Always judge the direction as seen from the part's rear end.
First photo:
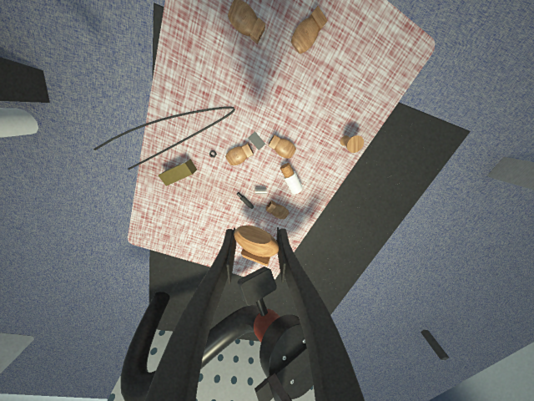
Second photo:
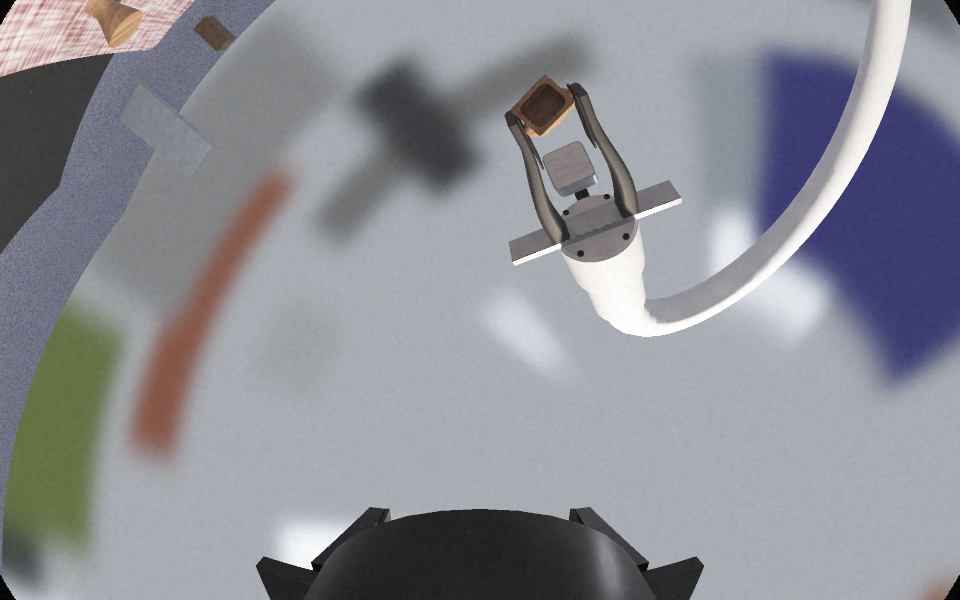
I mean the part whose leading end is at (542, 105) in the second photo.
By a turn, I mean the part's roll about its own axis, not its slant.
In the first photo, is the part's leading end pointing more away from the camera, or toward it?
away
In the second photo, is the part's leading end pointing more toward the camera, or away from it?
toward
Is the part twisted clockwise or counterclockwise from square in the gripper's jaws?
clockwise
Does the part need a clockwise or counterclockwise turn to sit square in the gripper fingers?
counterclockwise
